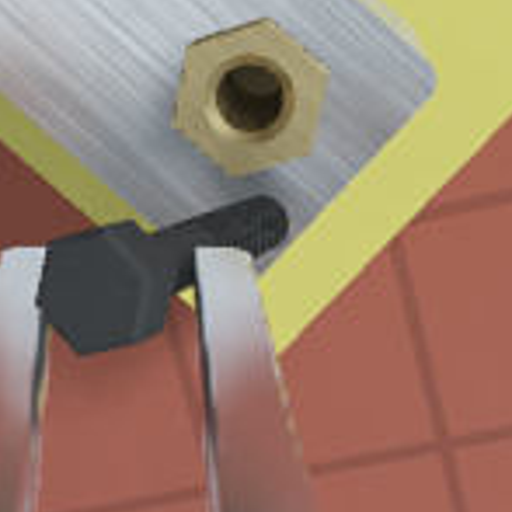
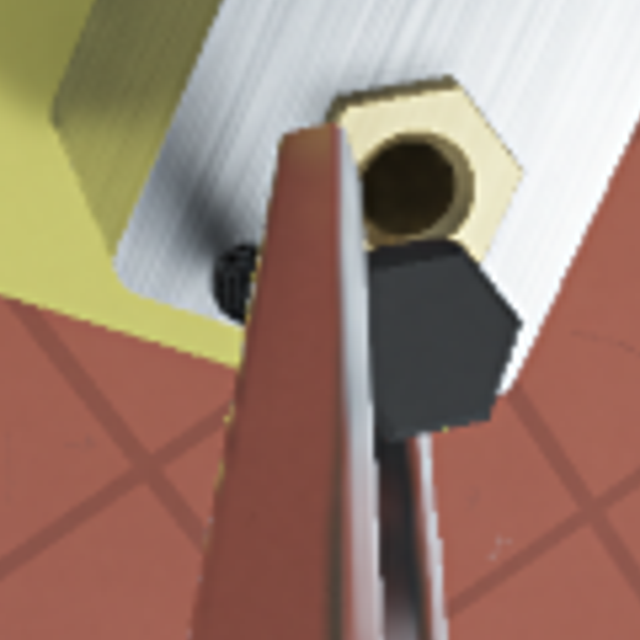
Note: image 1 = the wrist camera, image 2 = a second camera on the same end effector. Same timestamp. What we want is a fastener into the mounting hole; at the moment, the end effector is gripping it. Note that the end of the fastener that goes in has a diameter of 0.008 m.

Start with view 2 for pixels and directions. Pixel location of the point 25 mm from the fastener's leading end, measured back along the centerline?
[319, 306]
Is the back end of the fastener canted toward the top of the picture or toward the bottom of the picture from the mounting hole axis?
up
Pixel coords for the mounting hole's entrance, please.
[412, 194]
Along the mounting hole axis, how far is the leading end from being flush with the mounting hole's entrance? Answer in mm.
1 mm
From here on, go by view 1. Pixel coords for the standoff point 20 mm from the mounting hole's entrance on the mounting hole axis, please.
[240, 126]
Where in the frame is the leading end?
[262, 222]
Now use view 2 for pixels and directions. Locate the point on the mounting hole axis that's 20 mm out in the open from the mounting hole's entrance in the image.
[479, 271]
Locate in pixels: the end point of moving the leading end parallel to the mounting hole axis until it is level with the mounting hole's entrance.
[249, 279]
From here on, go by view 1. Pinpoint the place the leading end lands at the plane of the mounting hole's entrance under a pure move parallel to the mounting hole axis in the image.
[263, 220]
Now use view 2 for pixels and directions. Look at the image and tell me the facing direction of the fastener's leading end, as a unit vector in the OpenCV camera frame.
[-0.27, -0.01, 0.96]
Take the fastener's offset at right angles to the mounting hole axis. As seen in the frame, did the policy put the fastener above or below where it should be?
Below
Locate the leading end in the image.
[252, 284]
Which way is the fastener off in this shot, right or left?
It's off to the left.
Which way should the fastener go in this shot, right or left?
It should go right.
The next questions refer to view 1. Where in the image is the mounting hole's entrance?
[249, 99]
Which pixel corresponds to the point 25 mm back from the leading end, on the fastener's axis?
[196, 250]
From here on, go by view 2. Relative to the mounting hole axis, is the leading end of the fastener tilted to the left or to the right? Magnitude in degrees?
1.0° left
